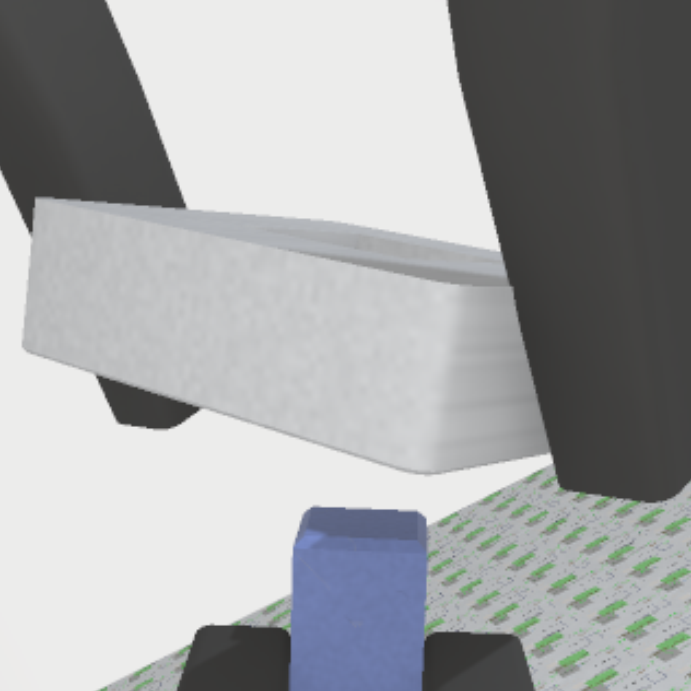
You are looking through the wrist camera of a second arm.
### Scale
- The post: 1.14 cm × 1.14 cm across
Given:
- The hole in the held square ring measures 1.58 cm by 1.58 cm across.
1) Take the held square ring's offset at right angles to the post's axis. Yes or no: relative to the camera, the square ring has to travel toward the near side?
No

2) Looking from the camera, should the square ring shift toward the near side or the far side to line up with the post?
Far side

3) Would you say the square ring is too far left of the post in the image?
Yes

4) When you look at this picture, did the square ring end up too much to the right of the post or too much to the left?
left

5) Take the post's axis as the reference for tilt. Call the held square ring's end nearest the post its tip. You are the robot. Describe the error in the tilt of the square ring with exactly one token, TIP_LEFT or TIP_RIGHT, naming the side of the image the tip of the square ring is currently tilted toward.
TIP_LEFT
